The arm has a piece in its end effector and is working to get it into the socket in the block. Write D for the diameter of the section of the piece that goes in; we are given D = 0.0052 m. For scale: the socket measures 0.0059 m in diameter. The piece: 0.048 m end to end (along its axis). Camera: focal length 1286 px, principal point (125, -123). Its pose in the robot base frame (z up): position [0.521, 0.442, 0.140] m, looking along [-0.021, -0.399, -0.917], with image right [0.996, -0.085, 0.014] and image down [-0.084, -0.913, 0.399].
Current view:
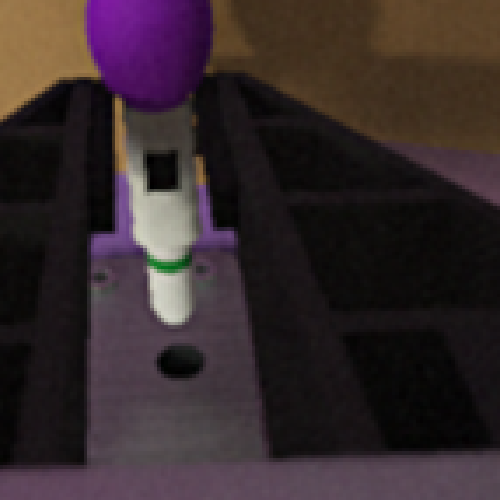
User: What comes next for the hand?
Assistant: It's lined up and straight, so push it straight in.
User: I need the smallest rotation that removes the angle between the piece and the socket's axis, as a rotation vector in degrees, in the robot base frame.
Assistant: [0, 0, 0]
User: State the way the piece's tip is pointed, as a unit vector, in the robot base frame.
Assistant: [0.00, -1.00, 0.00]
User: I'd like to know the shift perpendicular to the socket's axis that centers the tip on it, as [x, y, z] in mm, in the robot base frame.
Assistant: [0.1, 0.0, 0.1]
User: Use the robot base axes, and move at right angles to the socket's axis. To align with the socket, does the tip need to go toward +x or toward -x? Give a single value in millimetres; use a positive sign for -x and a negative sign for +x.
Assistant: -0.1
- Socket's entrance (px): (180, 361)
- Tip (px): (175, 314)
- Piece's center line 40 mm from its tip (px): (149, 20)
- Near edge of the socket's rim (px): (182, 380)
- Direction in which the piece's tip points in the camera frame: [0.08, 0.91, 0.40]
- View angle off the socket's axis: 46°
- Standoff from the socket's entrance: 7.3 mm
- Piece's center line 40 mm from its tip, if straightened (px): (149, 20)
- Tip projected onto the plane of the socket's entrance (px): (179, 360)
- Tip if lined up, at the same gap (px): (176, 314)
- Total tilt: 0°
